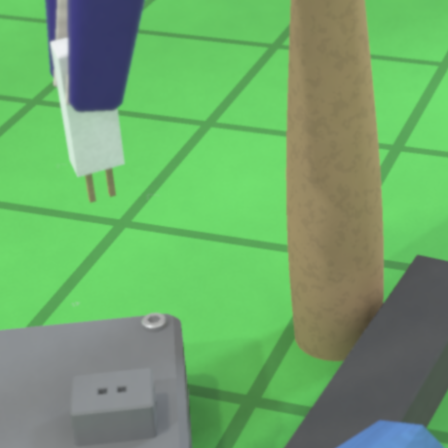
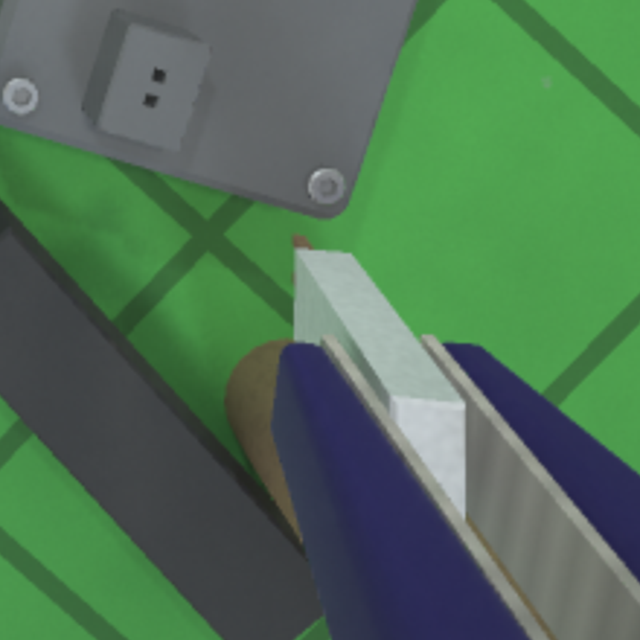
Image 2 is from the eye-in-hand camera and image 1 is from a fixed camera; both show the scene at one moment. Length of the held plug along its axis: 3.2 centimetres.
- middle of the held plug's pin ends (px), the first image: (102, 197)
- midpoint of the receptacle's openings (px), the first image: (111, 389)
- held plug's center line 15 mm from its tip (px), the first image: (92, 129)
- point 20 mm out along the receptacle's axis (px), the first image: (99, 301)
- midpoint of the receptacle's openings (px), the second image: (155, 88)
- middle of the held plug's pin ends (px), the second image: (298, 258)
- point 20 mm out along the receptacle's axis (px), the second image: (217, 145)
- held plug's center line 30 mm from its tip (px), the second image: (415, 441)
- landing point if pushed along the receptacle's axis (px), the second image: (146, 109)
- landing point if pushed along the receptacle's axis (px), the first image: (128, 388)
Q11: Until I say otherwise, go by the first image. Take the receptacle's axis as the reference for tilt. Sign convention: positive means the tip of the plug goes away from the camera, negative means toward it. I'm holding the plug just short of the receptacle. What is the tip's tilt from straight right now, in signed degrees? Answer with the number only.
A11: 12.5
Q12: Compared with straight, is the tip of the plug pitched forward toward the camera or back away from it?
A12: The tip is pitched back away from the camera.
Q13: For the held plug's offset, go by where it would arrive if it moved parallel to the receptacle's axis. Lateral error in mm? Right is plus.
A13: 2.9 mm
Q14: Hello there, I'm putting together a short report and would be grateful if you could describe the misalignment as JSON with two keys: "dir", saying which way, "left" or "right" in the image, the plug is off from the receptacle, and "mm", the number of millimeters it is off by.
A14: {"dir": "right", "mm": 2.9}
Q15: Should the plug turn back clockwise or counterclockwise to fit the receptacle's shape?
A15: clockwise
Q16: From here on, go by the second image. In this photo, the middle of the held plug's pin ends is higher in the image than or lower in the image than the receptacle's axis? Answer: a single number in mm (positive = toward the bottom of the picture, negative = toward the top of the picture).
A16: 2.8
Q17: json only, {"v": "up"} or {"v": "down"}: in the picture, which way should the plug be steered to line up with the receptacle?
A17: {"v": "up"}
